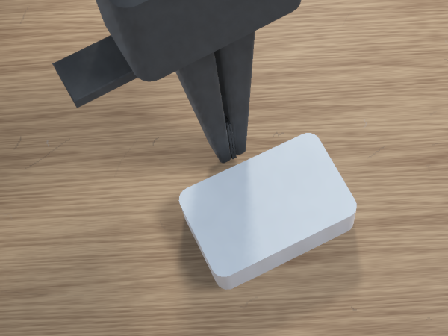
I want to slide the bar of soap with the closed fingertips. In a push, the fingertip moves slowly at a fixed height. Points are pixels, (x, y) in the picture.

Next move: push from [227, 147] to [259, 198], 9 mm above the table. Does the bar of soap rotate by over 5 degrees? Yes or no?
No
